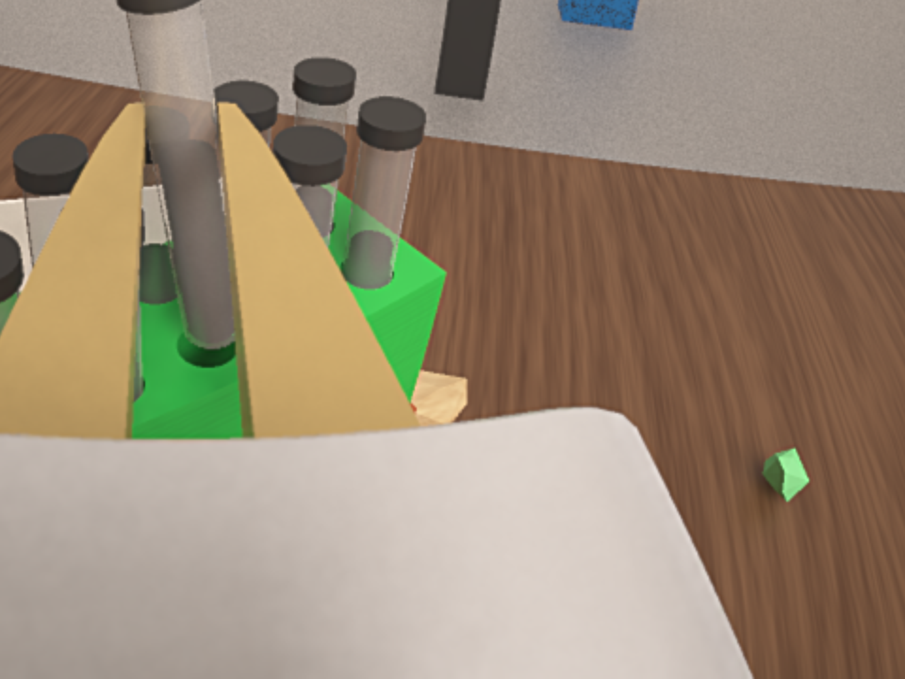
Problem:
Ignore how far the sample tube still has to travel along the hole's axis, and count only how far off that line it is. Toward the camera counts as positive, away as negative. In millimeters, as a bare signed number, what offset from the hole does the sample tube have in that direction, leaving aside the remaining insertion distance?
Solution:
2.6
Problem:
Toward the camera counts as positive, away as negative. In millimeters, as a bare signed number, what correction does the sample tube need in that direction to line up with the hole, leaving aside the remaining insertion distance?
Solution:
-2.6
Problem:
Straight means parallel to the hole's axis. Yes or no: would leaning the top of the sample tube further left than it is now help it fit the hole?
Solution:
no
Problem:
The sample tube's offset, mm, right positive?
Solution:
1.4 mm
